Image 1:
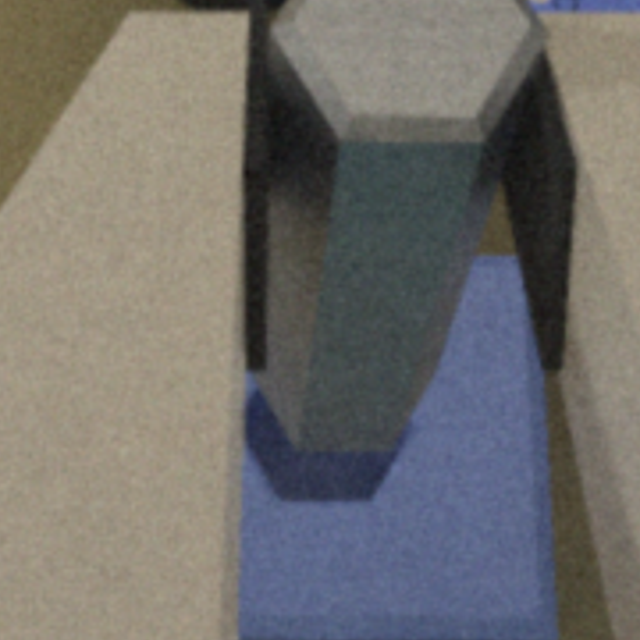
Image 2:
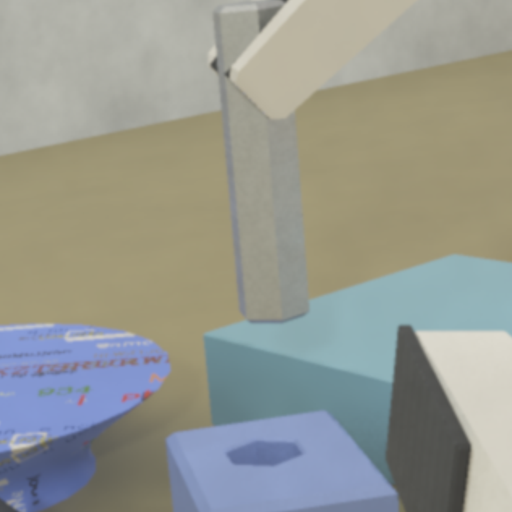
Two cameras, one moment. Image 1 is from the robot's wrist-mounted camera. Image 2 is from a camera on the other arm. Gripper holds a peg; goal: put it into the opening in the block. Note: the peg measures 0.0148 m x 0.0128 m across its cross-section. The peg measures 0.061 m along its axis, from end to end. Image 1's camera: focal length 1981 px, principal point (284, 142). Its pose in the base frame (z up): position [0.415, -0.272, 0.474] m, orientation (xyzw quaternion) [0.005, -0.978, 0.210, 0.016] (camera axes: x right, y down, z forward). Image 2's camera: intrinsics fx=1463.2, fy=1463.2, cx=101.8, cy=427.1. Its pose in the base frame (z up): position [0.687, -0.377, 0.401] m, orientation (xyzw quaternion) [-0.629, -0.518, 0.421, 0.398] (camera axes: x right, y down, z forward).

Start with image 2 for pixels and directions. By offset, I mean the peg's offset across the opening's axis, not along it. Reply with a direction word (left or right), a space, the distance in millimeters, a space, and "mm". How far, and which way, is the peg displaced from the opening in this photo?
right 4.4 mm
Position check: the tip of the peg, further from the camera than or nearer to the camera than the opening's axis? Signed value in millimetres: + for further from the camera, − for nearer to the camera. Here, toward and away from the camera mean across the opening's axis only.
+0.7
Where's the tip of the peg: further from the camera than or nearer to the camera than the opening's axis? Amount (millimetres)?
0.7 mm further
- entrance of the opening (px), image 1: (325, 422)
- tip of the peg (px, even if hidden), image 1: (342, 376)
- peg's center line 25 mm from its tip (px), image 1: (363, 267)
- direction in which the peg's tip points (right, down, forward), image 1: [-0.03, 0.41, 0.91]
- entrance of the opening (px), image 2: (264, 451)
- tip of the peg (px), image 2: (274, 315)
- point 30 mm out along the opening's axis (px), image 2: (252, 312)
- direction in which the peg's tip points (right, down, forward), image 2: [0.12, 0.94, 0.33]
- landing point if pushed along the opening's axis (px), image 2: (285, 448)
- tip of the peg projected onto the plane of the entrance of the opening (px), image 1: (324, 469)
